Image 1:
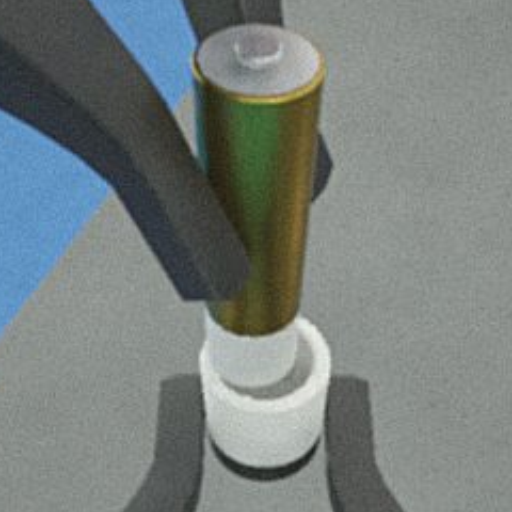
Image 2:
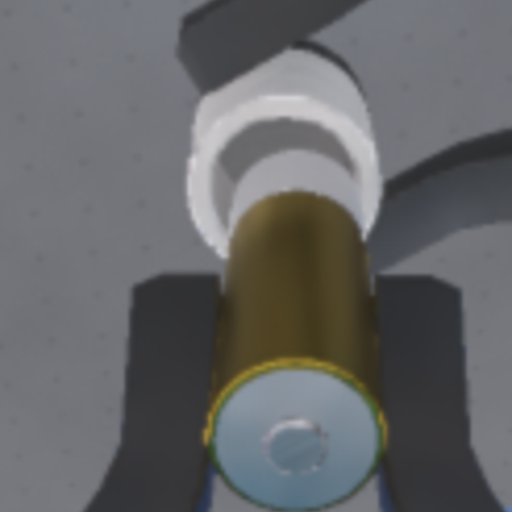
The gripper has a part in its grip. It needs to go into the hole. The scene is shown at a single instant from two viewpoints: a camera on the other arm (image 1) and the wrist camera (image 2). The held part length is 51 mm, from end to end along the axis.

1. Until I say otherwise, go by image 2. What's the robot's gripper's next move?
Move the part 1.3 mm left and 1.8 mm to the near side. Then push it straight in.
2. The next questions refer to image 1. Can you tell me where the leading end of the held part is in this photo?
[251, 352]
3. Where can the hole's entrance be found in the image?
[265, 357]
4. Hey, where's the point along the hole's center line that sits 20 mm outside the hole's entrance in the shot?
[266, 271]
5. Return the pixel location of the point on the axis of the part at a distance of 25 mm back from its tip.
[254, 236]
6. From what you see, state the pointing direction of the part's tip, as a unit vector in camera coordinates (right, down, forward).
[-0.05, 0.54, 0.84]
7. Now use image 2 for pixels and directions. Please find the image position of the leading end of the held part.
[297, 211]
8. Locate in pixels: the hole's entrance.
[284, 190]
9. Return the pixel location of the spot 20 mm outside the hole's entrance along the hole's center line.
[286, 266]
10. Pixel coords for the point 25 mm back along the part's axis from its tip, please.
[296, 308]
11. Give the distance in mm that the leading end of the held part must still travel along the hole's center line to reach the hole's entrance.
1.7 mm
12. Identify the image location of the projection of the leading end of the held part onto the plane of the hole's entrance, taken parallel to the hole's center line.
[297, 205]
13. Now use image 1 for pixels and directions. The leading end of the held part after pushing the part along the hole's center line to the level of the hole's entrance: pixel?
[251, 358]
